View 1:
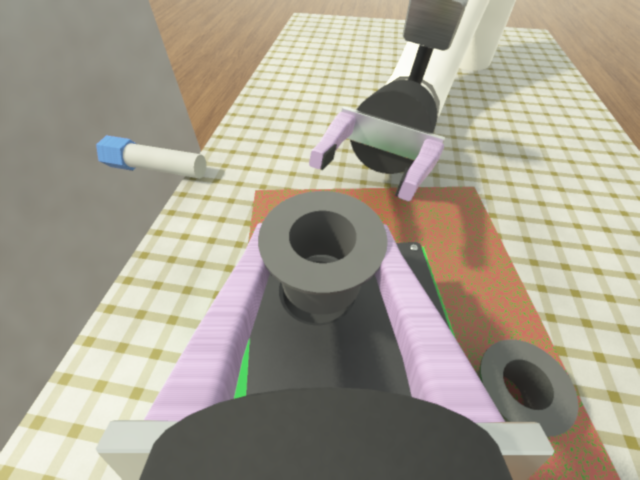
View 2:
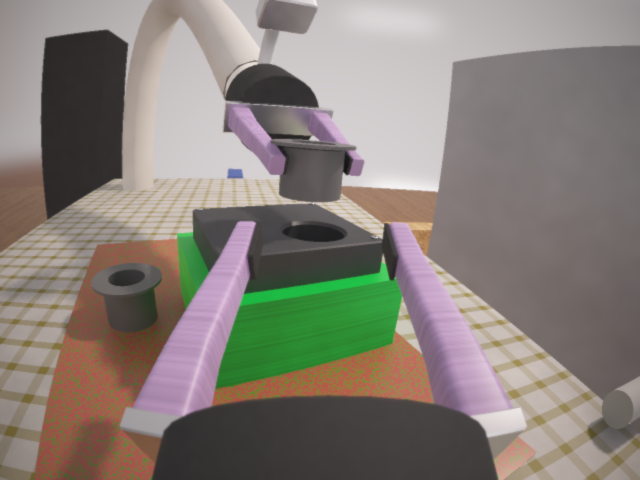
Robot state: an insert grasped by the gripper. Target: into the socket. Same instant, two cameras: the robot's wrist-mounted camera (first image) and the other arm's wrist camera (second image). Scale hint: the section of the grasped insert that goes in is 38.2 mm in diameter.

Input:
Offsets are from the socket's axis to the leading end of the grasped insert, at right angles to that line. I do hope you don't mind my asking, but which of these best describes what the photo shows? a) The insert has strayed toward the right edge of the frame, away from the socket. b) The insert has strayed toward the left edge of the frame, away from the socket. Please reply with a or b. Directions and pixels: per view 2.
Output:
b
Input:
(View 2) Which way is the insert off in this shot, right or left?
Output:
It's off to the left.
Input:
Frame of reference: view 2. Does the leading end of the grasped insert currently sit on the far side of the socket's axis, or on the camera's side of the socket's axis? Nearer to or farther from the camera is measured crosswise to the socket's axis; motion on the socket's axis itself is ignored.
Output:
far side
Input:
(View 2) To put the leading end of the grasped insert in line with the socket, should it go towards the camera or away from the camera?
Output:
towards
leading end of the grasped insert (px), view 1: (321, 277)
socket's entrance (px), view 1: (317, 288)
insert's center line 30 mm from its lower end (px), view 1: (322, 239)
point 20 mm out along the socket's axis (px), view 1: (317, 268)
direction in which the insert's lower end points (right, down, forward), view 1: [-0.01, 0.62, 0.79]
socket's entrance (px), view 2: (313, 230)
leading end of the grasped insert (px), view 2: (309, 195)
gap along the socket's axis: 21 mm
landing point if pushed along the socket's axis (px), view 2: (307, 227)
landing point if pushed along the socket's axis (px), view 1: (321, 298)
